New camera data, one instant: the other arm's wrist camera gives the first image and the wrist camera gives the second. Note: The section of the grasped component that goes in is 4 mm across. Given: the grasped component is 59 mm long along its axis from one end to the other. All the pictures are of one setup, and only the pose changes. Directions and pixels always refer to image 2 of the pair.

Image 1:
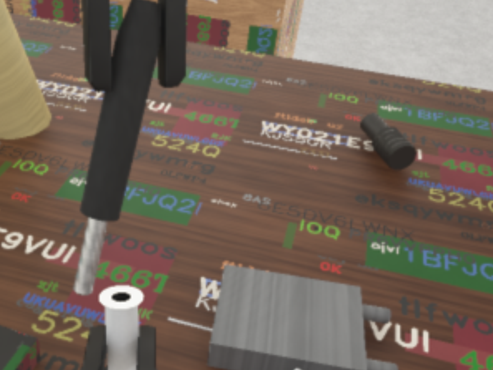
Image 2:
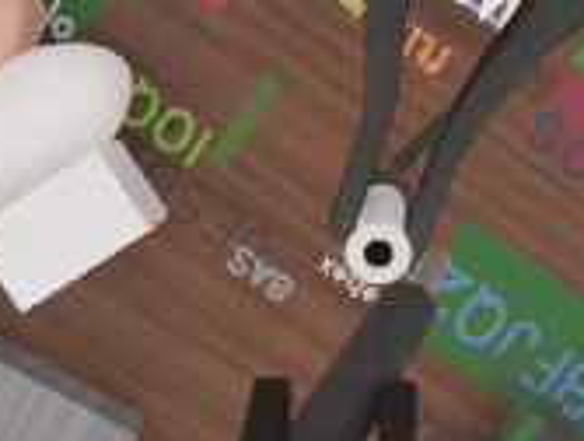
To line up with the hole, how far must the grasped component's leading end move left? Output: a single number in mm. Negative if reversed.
9
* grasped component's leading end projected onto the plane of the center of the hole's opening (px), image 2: (438,249)

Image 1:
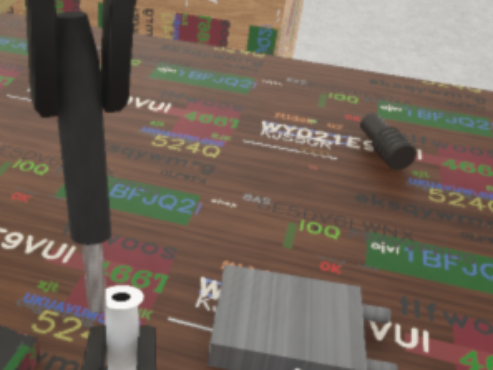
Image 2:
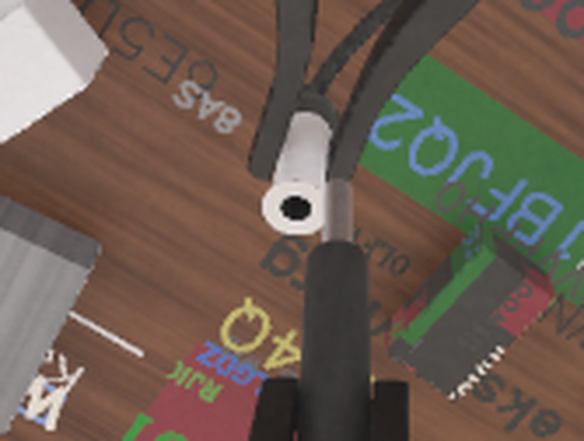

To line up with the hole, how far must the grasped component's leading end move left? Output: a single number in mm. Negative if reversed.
6
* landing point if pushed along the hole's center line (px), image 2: (338,187)

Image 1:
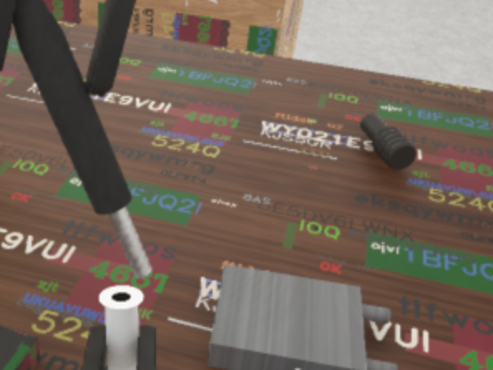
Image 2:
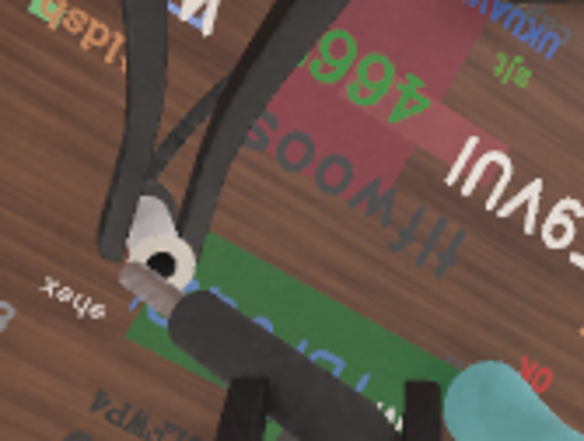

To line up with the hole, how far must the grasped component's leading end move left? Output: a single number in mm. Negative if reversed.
-4
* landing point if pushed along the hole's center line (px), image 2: (126,256)

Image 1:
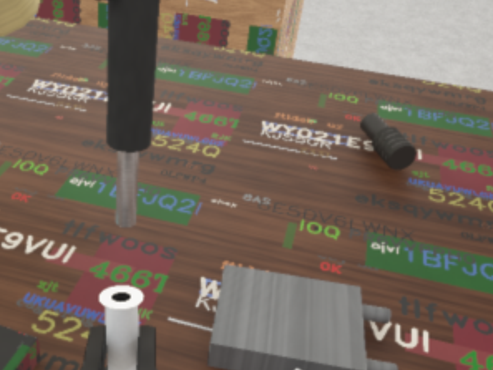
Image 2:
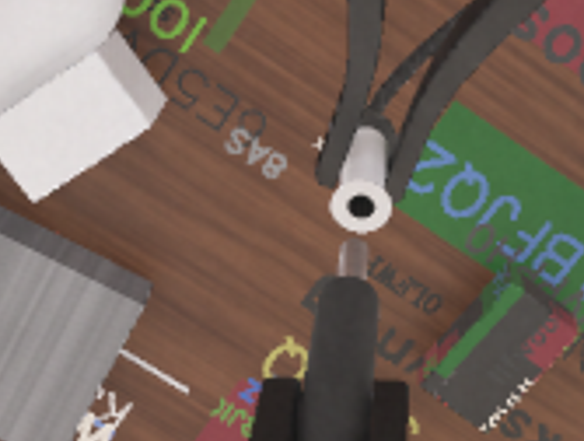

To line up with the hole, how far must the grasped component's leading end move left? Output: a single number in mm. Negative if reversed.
0
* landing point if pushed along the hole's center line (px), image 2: (360,178)

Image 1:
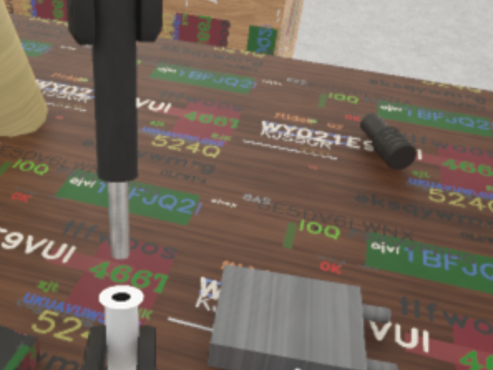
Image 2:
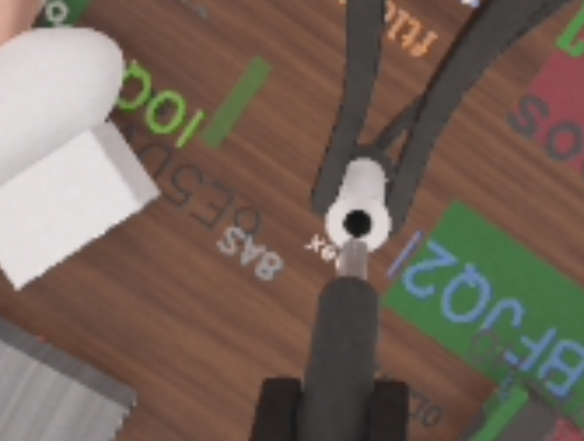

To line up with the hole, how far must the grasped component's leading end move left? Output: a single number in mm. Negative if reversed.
0
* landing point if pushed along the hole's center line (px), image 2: (358,223)
